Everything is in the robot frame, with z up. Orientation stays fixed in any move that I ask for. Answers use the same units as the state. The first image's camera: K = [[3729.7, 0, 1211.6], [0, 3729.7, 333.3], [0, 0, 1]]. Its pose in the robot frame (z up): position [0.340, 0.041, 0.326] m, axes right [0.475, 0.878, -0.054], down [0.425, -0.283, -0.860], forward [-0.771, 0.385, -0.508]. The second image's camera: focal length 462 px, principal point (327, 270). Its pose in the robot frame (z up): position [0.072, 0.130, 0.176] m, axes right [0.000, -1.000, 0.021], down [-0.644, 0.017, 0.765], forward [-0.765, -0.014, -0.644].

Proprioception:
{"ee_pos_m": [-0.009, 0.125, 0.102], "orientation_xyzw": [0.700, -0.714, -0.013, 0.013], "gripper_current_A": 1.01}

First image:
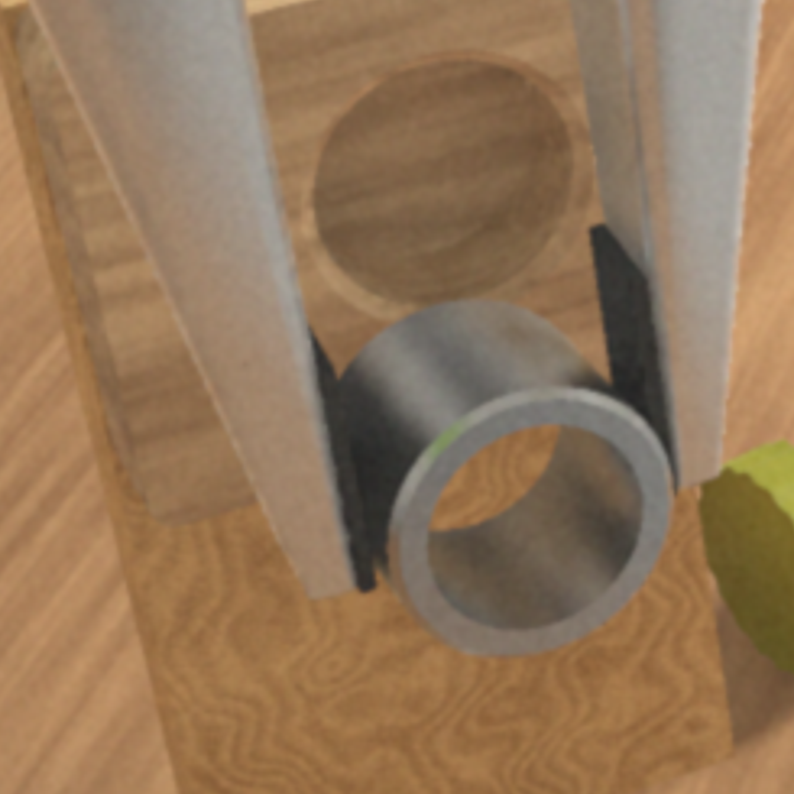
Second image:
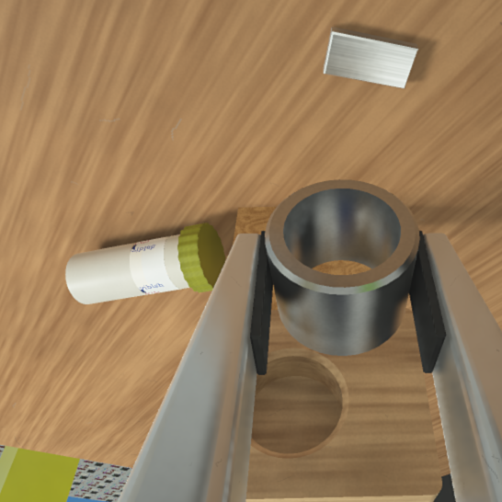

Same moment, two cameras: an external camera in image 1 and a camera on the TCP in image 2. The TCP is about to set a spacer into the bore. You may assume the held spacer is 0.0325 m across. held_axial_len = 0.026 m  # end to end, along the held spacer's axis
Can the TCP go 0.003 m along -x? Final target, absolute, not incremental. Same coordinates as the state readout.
[-0.012, 0.125, 0.102]
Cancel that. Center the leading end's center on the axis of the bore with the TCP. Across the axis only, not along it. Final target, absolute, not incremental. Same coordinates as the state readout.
[-0.009, 0.141, 0.107]
